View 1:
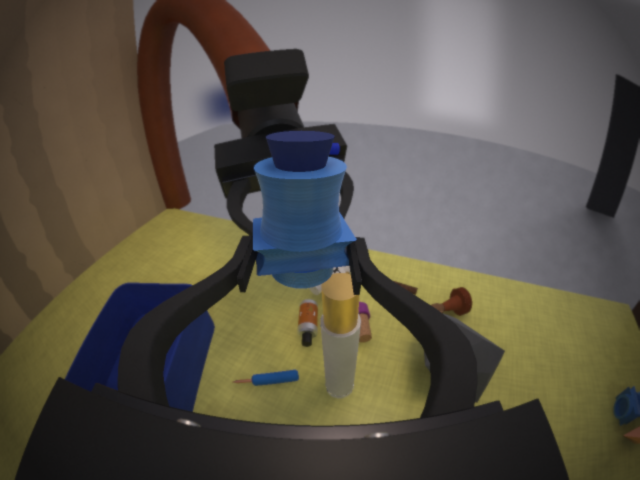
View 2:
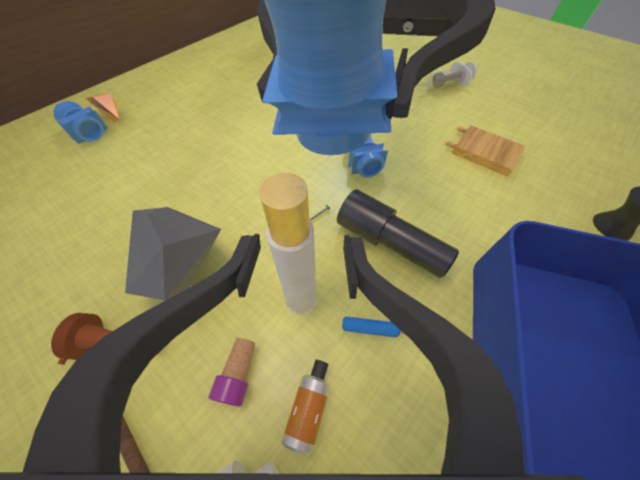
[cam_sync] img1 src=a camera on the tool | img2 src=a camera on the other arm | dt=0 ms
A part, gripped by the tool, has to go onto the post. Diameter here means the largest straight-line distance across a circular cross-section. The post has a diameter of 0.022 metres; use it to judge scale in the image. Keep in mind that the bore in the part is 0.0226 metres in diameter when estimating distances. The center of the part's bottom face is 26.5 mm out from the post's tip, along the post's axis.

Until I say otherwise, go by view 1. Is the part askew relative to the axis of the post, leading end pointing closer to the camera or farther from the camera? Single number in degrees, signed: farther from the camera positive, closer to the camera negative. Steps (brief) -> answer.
Leading end at (301,267)
50 mm back along its center line: (300,159)
If it were straight, that would be at (289,162)
The difference has a component of 2.7 px farther from the camera
At about 0.86 px/mm, that's 2.7 / 0.86 = 3.1 mm
Its upper end leans asin(3.1 / 50) = 4° that way, so its leading end points closer to the camera
Answer: -4
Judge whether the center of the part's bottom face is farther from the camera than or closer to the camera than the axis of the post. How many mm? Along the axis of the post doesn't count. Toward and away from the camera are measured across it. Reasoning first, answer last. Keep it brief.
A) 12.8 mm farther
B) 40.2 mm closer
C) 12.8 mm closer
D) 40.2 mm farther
View 1: leading end at (301,267), post at (340,285)
View 2: leading end at (333,128), post at (283,190)
Let g be the gap along the axis, d the offset away from view 1's camera, and s the offset to the right in view 1
s ≈ -19.0 mm
In view 1 it looks 8.3 mm out along the axis: 0.7 g + 0.71 d + 0.06 s = 8.3
In view 2 it looks 20.3 mm out along the axis: 0.68 g - 0.66 d + 0.32 s = 20.3
Solving: g = 26.4 mm, d = -12.8 mm
Answer: C
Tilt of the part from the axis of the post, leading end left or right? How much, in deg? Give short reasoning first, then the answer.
Leading end at (301,267)
50 mm back along its center line: (300,159)
If it were straight, that would be at (289,162)
The difference has a component of 10.1 px right
At about 2.72 px/mm, that's 10.1 / 2.72 = 3.7 mm
Its upper end leans asin(3.7 / 50) = 4° that way, so its leading end points left
Answer: 4° left
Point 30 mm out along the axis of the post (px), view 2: (274,133)
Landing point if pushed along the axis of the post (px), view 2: (331,178)
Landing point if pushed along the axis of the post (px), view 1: (306,305)
